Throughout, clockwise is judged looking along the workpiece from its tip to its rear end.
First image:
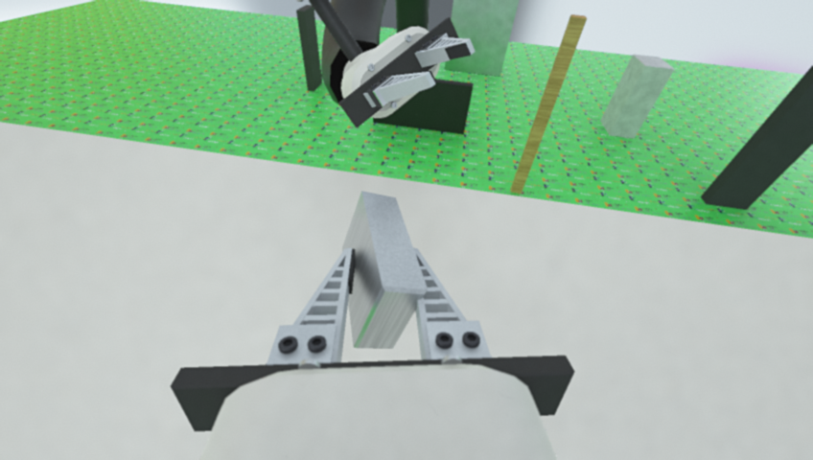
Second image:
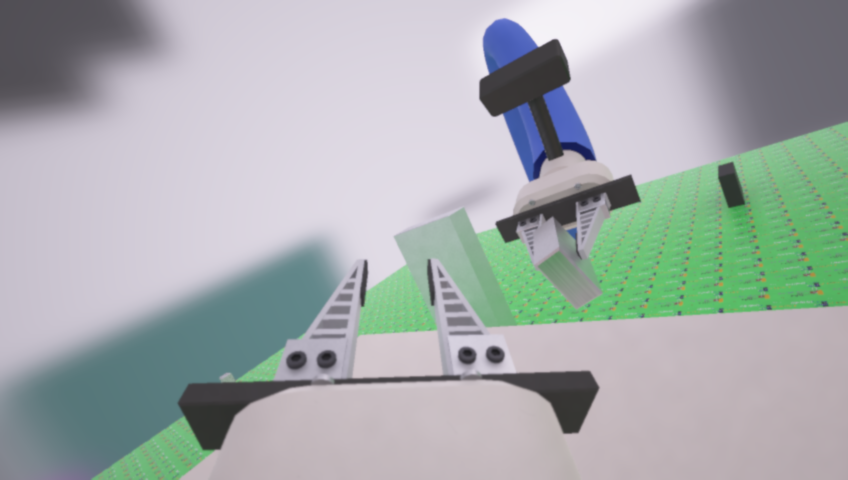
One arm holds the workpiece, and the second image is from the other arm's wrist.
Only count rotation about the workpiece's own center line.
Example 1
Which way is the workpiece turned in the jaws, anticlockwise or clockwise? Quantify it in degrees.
Anticlockwise, 19 deg
